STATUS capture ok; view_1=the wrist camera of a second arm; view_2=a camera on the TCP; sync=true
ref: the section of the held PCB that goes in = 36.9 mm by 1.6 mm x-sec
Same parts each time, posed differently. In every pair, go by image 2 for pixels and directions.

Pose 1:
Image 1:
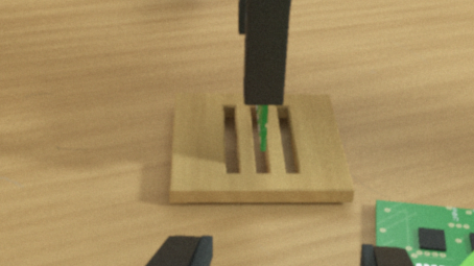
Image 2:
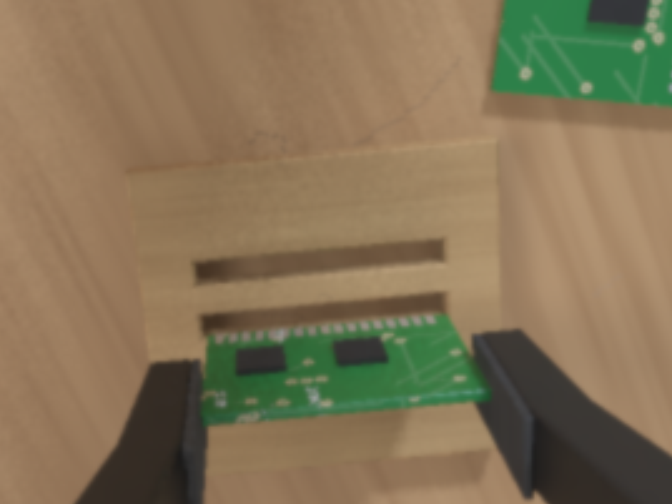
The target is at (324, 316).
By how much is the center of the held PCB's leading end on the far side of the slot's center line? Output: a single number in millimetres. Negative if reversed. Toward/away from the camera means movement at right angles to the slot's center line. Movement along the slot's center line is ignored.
0.0

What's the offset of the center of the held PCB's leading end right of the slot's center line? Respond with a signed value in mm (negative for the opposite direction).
0.0

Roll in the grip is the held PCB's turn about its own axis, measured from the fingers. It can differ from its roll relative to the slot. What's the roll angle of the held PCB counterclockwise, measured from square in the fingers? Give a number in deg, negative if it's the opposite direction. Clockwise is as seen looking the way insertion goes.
0.0

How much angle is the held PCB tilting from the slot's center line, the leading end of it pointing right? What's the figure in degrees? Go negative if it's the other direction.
0.0

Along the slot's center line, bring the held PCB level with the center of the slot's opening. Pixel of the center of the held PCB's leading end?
(324, 316)

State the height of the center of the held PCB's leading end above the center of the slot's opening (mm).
6.4 mm

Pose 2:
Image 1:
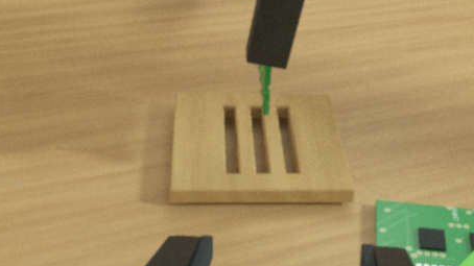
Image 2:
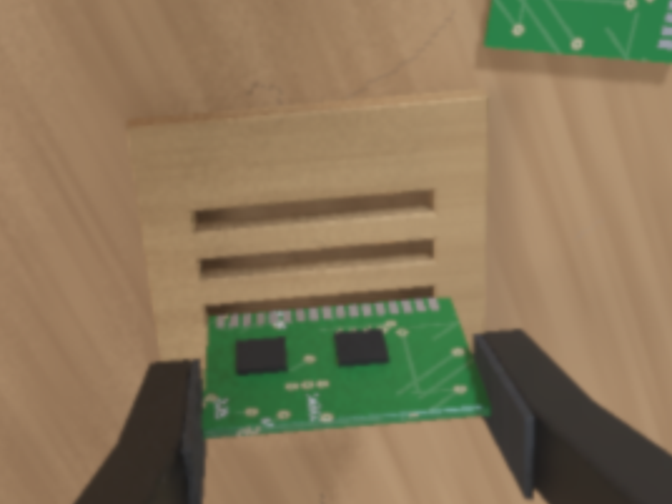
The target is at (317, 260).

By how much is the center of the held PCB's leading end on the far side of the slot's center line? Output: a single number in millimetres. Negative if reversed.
-0.1

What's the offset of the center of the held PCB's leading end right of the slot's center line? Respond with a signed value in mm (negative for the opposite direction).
0.7

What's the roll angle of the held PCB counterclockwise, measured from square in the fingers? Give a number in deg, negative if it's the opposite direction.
0.1

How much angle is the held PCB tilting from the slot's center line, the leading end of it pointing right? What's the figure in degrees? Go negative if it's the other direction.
0.1

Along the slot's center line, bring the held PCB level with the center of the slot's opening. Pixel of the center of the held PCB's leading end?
(321, 259)

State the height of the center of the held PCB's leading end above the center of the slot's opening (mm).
18.4 mm

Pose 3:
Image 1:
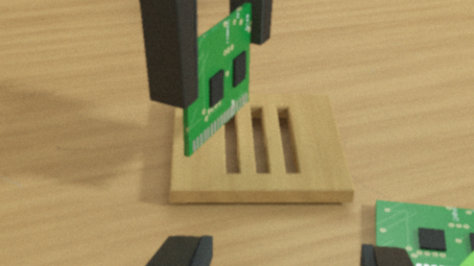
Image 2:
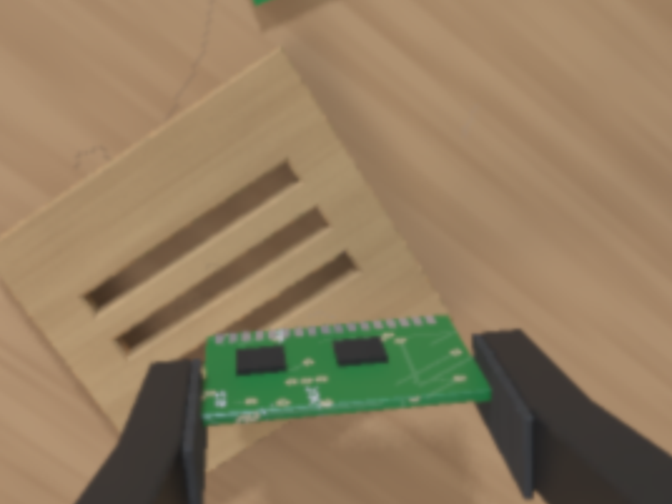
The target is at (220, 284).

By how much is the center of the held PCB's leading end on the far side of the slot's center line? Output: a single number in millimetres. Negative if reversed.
6.7

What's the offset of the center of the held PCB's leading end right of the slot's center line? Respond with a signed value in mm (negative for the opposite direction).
15.5

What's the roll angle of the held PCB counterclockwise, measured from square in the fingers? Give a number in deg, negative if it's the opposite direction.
0.0

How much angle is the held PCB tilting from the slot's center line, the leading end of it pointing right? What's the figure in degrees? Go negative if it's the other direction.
0.8

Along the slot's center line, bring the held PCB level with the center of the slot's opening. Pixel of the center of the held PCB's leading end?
(322, 310)

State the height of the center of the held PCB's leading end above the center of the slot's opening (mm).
9.9 mm
